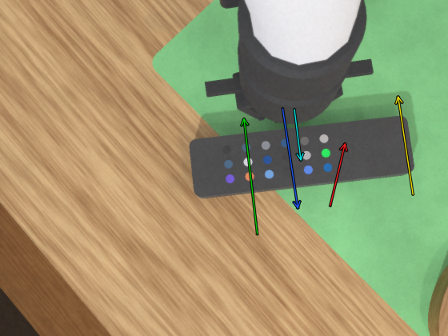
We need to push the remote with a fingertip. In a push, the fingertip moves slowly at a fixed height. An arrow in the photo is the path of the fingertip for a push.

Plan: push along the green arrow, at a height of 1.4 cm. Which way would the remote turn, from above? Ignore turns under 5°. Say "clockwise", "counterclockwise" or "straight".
clockwise

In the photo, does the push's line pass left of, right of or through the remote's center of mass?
Left of it

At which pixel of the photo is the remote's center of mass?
(300, 157)

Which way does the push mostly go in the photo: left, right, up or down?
up

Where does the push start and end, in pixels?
From (257, 234) to (243, 118)
